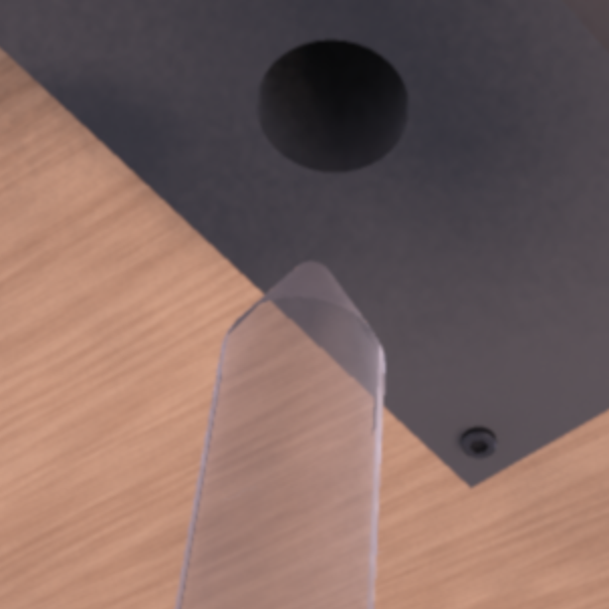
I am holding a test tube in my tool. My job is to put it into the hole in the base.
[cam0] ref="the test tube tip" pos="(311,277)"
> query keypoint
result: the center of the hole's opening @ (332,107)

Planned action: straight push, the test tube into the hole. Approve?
Yes. It's lined up and straight, so push it straight in.
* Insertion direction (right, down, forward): [0.11, -0.57, 0.82]
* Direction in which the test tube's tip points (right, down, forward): [0.11, -0.57, 0.82]
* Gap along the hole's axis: 30 mm
